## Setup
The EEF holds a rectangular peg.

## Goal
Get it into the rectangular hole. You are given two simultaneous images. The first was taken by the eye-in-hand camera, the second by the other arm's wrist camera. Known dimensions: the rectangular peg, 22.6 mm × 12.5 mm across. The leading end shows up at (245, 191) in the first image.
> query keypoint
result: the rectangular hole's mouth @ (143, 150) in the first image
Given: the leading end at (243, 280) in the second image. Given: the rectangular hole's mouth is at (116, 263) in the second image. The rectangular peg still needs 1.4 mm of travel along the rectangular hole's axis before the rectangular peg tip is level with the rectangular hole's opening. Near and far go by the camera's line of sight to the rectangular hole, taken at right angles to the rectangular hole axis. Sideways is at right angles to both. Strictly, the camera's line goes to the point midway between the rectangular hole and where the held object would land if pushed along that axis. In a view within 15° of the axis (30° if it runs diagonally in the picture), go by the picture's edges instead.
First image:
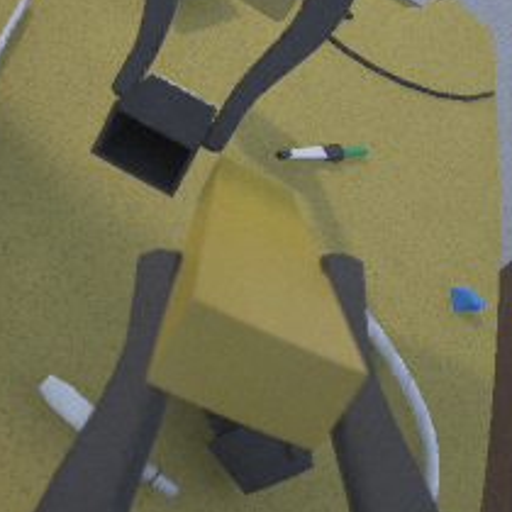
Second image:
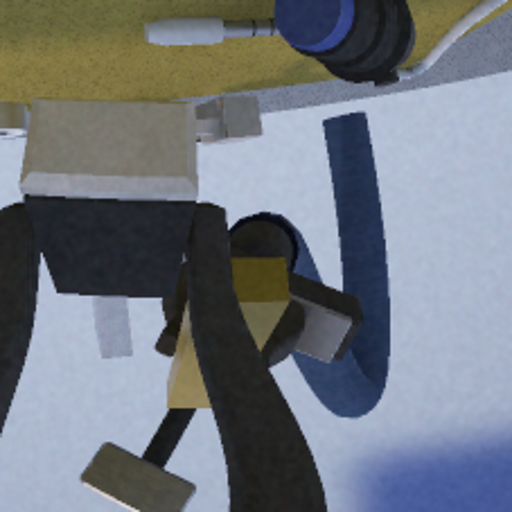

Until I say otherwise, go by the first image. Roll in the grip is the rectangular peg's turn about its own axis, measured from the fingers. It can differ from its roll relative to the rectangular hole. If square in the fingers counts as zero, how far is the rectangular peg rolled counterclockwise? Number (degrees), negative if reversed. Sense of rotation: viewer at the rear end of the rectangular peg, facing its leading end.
-26

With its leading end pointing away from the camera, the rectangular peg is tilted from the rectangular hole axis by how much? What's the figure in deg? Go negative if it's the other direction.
8

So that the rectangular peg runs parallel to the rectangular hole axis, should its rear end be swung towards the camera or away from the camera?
Away
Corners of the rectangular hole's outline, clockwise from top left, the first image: (117, 108), (192, 149), (170, 190), (96, 150)
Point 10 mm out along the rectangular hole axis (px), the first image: (136, 159)
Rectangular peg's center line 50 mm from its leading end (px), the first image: (248, 240)
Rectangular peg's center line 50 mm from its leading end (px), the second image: (216, 346)
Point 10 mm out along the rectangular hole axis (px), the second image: (117, 275)
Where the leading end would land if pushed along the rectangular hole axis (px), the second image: (244, 278)
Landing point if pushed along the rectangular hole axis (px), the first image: (245, 190)
